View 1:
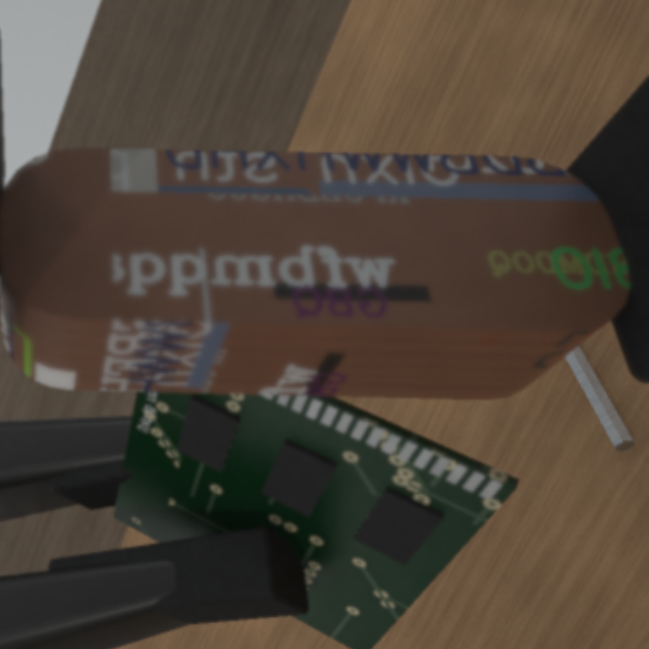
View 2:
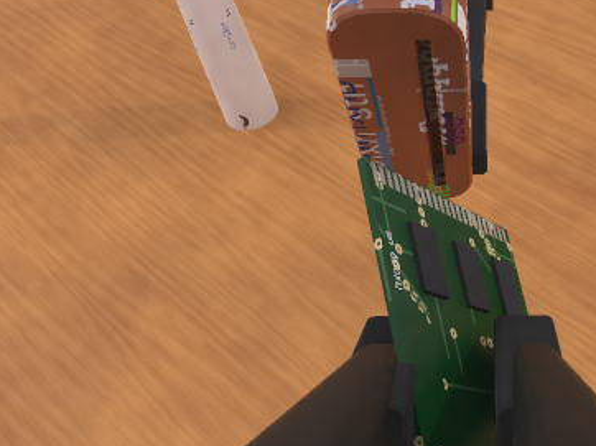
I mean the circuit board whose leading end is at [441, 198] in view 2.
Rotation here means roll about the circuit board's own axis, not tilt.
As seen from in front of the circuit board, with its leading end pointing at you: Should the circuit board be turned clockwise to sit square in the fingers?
no
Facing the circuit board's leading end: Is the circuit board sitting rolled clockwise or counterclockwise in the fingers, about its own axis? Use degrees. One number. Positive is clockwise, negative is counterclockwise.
31
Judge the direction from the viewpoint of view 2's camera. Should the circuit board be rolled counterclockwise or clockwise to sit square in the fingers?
clockwise
